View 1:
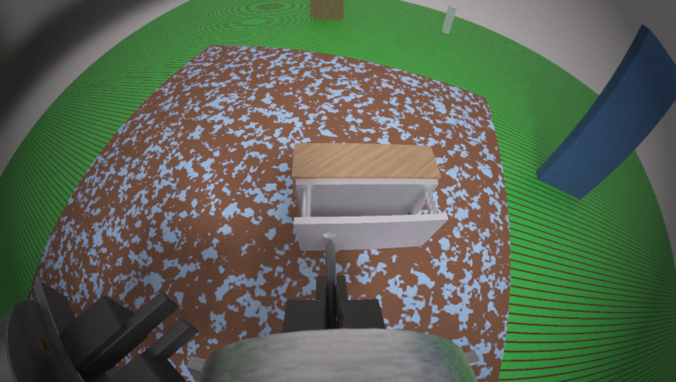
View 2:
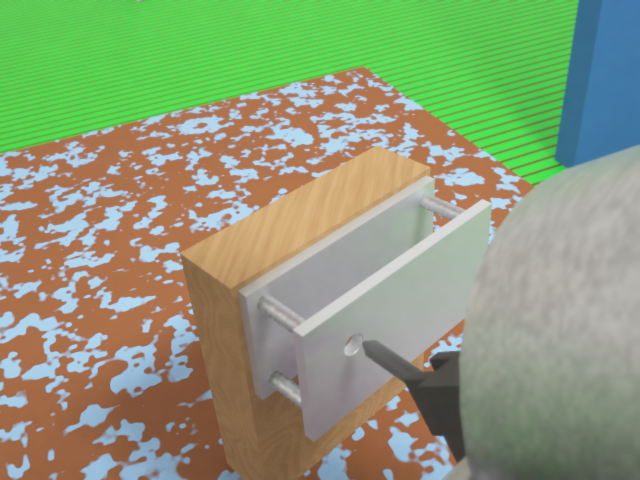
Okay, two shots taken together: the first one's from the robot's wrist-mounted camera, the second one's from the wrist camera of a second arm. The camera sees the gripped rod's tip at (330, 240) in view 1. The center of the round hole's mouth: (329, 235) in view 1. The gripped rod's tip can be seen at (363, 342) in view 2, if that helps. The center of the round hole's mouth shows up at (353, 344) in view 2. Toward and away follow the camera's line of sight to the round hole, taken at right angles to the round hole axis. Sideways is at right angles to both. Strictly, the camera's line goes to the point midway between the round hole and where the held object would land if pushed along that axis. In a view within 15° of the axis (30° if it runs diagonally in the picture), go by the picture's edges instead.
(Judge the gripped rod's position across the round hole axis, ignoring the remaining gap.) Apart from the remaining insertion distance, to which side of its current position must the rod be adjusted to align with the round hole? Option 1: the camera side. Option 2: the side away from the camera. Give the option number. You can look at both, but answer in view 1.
2

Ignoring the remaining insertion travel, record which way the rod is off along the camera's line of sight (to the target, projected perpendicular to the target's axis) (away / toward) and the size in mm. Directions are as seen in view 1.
Toward, 3.0 mm

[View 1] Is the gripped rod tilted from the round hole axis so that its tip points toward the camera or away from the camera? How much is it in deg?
0°
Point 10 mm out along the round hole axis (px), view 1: (330, 253)
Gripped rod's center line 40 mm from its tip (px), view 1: (331, 317)
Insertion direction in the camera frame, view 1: [-0.04, -0.85, 0.53]
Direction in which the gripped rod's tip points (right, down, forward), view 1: [-0.02, -0.85, 0.53]
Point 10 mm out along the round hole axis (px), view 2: (380, 362)
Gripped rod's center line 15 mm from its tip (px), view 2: (405, 371)
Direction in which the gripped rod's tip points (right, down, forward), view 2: [-0.67, -0.40, 0.62]
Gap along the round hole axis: 3.8 mm
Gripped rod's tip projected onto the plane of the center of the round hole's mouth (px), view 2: (353, 336)
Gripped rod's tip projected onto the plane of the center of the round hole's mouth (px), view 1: (329, 233)

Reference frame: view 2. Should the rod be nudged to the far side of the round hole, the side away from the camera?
Yes

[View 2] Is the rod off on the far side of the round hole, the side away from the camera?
No
